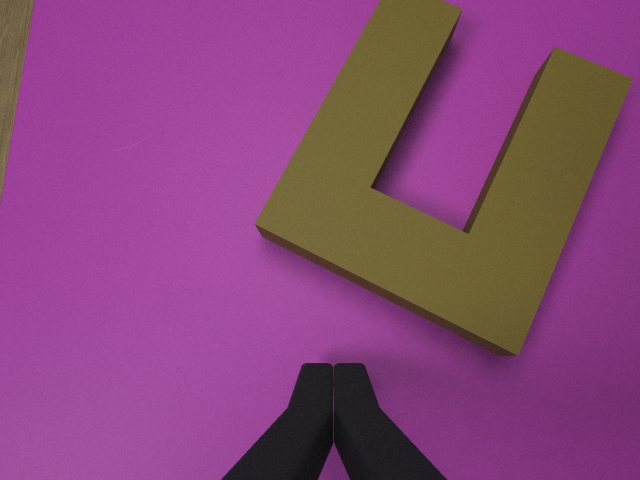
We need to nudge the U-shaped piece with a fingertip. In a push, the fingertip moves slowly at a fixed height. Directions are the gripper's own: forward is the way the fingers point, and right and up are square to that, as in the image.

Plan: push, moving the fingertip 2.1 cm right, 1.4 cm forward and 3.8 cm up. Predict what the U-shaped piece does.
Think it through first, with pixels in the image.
The push goes from (333, 381) to (397, 255).
In the image, it goes mostly up.
The center of mass is at (436, 172).
The push's line passes through the center of mass.
Pushing up, through the center of mass, slides it with almost no turn.
Answer: It slides along with almost no turn.
